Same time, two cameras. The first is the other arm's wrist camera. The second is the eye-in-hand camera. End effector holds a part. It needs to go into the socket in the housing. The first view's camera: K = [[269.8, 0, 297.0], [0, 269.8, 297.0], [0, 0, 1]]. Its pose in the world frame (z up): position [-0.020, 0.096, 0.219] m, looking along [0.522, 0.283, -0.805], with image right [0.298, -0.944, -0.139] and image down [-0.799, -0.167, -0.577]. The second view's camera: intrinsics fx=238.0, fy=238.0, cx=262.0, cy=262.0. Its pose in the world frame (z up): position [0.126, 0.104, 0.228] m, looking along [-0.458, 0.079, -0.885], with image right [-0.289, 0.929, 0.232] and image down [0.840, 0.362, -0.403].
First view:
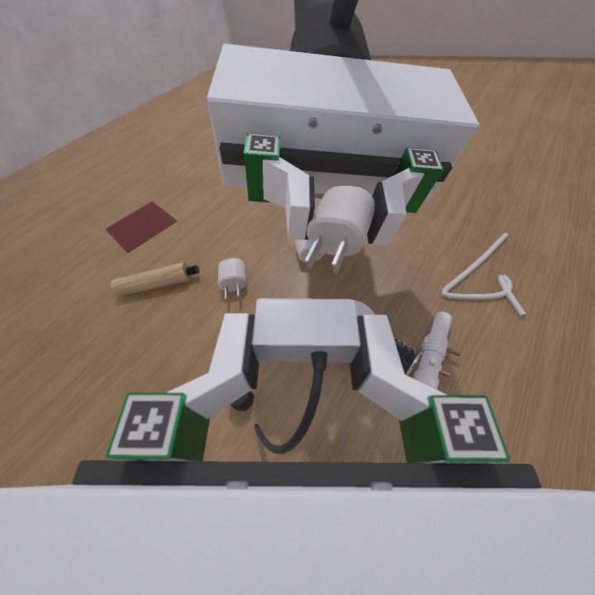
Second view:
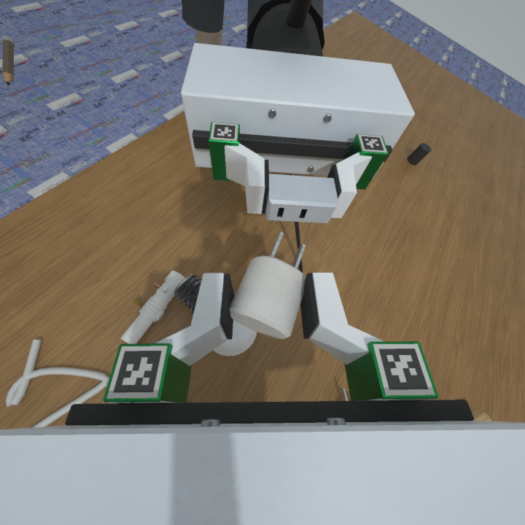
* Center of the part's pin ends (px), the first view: (320, 267)
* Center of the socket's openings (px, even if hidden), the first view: (317, 308)
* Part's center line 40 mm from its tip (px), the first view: (345, 212)
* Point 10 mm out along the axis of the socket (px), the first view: (316, 288)
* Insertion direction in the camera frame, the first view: [-0.01, 0.84, -0.55]
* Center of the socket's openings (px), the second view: (291, 213)
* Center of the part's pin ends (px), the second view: (291, 240)
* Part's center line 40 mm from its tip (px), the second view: (262, 312)
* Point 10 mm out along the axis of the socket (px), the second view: (292, 228)
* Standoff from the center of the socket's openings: 20 mm
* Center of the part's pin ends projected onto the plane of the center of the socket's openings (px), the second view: (289, 210)
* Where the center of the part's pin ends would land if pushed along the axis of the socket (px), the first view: (322, 305)
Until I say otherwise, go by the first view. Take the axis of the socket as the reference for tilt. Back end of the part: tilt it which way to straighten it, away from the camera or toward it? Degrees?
Toward the camera, 2°
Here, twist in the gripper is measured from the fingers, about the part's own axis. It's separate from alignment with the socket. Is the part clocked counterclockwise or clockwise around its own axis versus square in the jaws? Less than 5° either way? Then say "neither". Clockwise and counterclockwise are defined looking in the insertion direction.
Clockwise
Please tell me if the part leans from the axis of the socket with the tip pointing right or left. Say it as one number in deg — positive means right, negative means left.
-21
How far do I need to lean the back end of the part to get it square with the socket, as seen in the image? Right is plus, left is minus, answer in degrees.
-21°
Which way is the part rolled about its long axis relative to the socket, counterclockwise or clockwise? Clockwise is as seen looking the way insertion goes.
Clockwise
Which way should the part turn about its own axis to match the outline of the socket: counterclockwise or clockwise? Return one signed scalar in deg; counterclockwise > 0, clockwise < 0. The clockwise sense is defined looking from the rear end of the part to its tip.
14
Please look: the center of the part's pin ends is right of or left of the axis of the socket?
Right
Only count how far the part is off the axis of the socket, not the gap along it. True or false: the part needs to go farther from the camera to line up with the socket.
True
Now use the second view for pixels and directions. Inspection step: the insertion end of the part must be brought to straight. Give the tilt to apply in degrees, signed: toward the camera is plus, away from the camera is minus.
5°
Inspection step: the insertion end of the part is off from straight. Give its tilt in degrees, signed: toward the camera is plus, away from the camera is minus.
-5°
